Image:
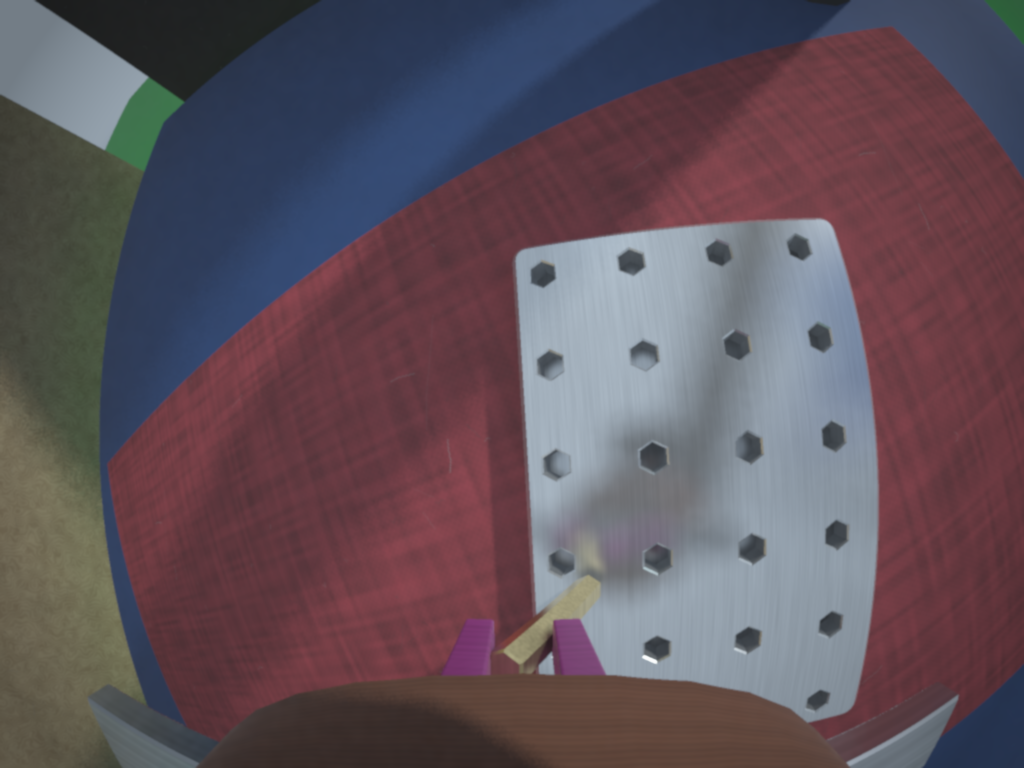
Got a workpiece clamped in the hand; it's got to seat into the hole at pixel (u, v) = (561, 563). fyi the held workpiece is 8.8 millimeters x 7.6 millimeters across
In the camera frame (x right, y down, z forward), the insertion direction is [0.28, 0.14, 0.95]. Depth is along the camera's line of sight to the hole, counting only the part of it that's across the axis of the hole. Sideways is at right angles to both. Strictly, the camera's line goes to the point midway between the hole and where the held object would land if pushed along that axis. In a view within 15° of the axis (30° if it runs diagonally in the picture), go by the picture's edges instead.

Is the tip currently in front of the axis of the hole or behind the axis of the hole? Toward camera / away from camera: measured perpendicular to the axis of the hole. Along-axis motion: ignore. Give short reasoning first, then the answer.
Tip at [588, 588], hole at [561, 563]
Gap along the axis ≈ 4.6 mm
Pushed straight in, it lands at [590, 583]
Its miss has a component of 6.4 px away from the viewer
Scale that way ≈ 3.08 px/mm
Offset = 6.4 / 3.08 = 2.1 mm
Answer: Behind
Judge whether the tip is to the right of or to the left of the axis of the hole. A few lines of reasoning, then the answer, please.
Tip at [588, 588], hole at [561, 563]
Gap along the axis ≈ 4.6 mm
Pushed straight in, it lands at [590, 583]
Its miss has a component of 34.9 px to the right
Scale that way ≈ 3.26 px/mm
Offset = 34.9 / 3.26 = 10.7 mm
Answer: Right
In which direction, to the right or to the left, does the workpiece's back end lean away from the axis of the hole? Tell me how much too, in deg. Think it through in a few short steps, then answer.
Tip at [588, 588]
50 mm back along its center line: [508, 665]
If it were straight, that would be at [556, 671]
The difference has a component of 44.6 px to the left
At about 5.28 px/mm, that's 44.6 / 5.28 = 8.4 mm
Its back end leans asin(8.4 / 50) = 10° that way, so its tip points to the right
Answer: Left, 10 degrees
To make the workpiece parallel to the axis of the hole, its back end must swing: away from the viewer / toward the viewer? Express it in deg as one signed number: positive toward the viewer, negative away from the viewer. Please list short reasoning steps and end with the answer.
Tip at [588, 588]
50 mm back along its center line: [508, 665]
If it were straight, that would be at [556, 671]
The difference has a component of 18.2 px away from the viewer
At about 4.3 px/mm, that's 18.2 / 4.3 = 4.2 mm
Its back end leans asin(4.2 / 50) = 5° that way, so its tip points toward the viewer
Answer: 5
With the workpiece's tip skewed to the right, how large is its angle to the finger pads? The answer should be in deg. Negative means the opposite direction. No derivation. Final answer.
26
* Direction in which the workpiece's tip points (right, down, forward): [0.46, 0.12, 0.88]
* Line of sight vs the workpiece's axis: 26 degrees
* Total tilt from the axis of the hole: 11 degrees
